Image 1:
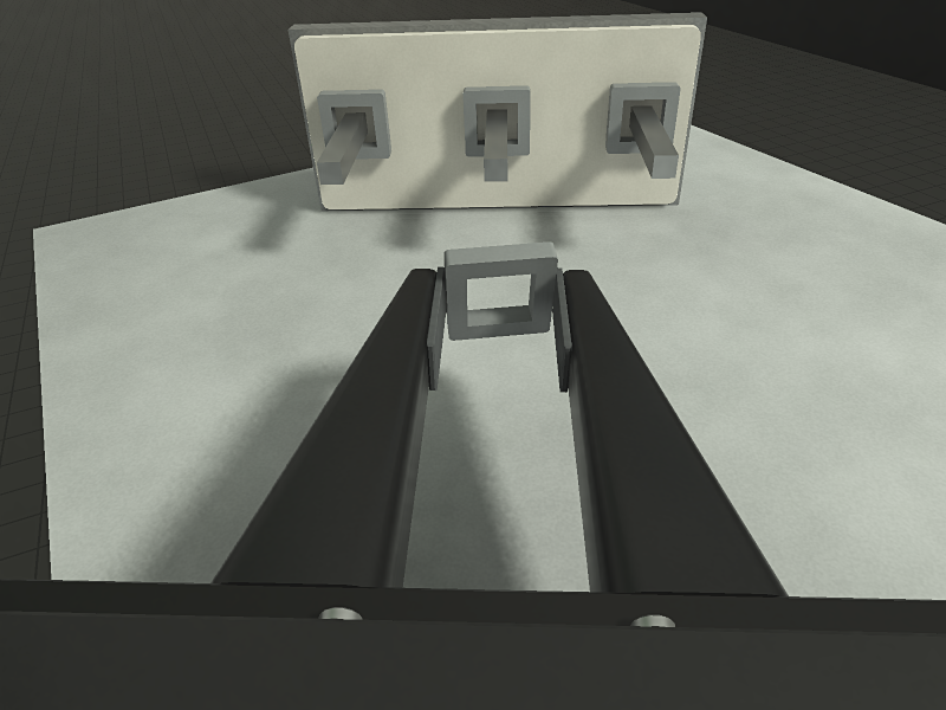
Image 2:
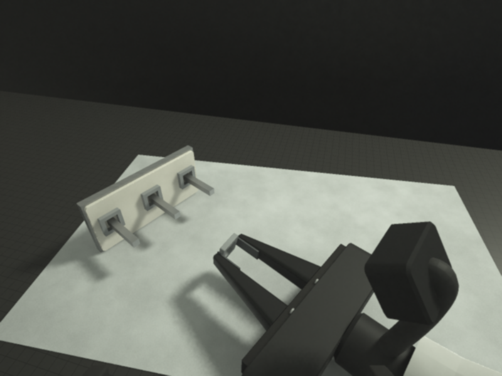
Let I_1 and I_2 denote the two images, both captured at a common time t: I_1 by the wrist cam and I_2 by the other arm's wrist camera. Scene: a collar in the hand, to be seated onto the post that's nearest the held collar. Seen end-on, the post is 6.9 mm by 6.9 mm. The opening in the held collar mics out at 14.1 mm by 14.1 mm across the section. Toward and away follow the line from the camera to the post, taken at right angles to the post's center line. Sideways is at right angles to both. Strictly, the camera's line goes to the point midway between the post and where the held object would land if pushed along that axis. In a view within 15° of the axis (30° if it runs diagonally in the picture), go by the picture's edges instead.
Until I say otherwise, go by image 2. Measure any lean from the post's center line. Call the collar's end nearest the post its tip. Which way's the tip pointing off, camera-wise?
Toward the camera.
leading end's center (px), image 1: (497, 284)
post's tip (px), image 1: (495, 170)
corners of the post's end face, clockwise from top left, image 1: (483, 159), (507, 158), (507, 181), (484, 181)
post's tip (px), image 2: (177, 215)
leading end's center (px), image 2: (225, 247)
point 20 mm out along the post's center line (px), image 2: (190, 224)
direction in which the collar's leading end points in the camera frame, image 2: [-0.82, -0.50, 0.28]
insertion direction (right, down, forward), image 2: [-0.75, -0.41, 0.52]
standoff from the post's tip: 67 mm
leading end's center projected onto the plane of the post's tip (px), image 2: (178, 213)
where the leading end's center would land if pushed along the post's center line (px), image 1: (499, 164)
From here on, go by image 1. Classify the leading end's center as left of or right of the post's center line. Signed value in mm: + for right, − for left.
+1
